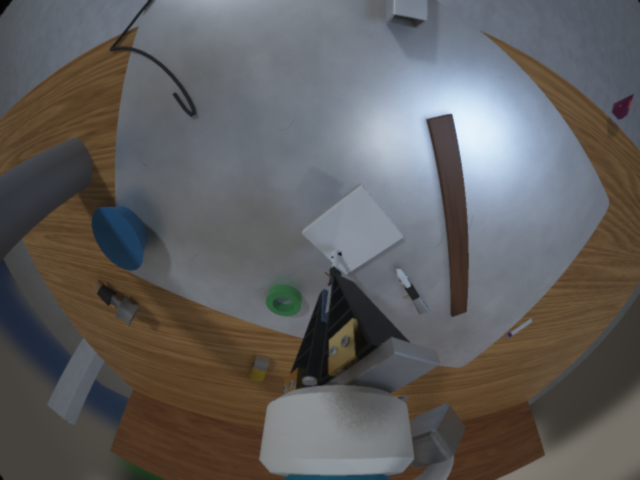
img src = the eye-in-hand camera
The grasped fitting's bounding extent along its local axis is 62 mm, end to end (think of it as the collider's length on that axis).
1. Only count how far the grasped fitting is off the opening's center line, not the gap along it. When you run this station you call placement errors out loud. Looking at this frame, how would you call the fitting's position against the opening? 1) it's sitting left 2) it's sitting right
1
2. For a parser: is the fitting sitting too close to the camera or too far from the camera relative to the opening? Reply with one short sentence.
It is too close to the camera.
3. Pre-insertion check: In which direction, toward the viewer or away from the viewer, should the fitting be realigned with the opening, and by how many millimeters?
Away from the viewer, 4.9 mm
